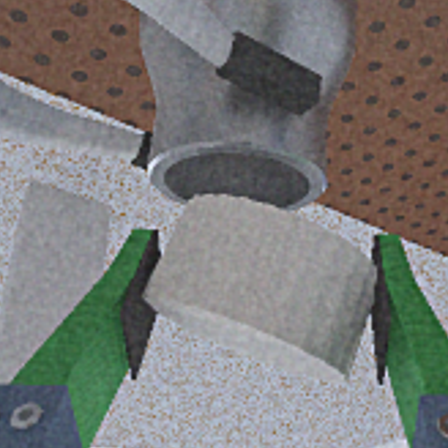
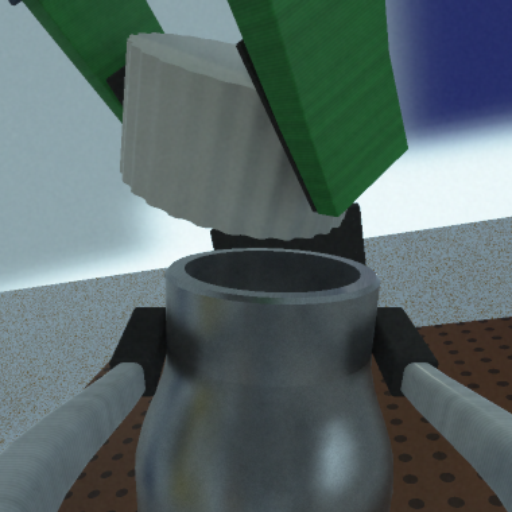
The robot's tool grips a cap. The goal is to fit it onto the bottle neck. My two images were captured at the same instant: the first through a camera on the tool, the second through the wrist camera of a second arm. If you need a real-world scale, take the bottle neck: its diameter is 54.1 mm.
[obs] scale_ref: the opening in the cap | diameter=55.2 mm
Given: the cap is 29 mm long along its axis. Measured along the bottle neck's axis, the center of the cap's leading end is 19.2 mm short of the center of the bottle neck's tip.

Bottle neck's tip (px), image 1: (237, 185)
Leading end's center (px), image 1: (281, 245)
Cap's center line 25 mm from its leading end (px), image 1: (248, 328)
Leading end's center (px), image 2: (235, 185)
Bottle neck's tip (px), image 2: (271, 268)
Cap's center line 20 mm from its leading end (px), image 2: (251, 105)
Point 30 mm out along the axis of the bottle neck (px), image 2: (277, 142)
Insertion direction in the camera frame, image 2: [-0.03, 0.94, 0.34]
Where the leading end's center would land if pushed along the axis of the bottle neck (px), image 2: (234, 258)
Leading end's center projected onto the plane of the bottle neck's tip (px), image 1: (284, 183)

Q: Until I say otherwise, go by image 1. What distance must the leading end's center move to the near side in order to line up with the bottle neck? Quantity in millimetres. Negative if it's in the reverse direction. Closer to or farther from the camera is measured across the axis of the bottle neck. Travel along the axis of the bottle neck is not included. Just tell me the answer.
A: -3

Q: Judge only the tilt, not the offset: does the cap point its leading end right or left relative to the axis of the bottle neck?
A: Right

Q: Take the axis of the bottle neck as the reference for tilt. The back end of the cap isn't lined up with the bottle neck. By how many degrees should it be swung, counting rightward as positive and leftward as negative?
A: +19°
